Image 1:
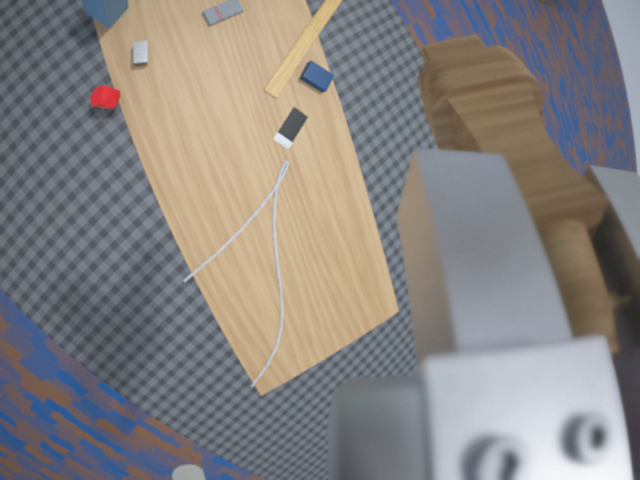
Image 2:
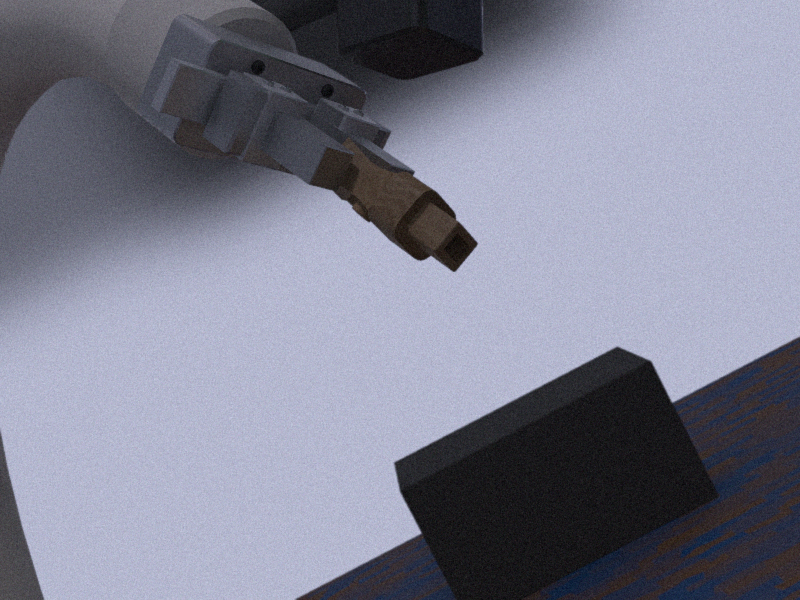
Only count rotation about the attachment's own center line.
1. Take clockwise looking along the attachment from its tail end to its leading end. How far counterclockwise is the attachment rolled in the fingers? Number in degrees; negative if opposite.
21
